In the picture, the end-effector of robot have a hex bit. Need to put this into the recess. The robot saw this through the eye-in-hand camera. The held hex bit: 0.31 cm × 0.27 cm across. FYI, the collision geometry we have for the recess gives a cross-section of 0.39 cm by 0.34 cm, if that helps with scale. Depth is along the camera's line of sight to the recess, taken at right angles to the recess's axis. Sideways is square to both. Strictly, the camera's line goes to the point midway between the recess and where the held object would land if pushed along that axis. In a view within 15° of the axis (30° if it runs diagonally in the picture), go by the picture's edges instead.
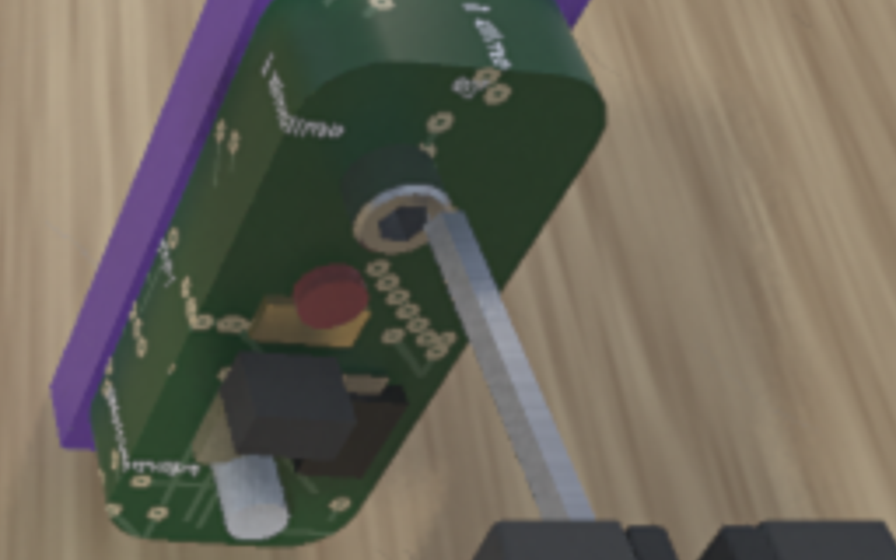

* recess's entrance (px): (403, 223)
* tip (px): (445, 224)
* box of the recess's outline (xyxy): [377, 205, 429, 241]
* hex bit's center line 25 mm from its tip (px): (558, 495)
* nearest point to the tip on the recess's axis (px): (409, 240)
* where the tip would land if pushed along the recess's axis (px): (438, 208)
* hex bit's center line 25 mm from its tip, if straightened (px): (552, 502)
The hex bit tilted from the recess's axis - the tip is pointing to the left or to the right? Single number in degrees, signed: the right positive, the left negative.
-1.0
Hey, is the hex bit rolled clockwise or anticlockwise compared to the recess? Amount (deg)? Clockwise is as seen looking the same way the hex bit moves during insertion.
Hard to tell from this view: somewhere between 4.0 deg clockwise and 25.0 deg anticlockwise. I'd look again from closer, or from another side.
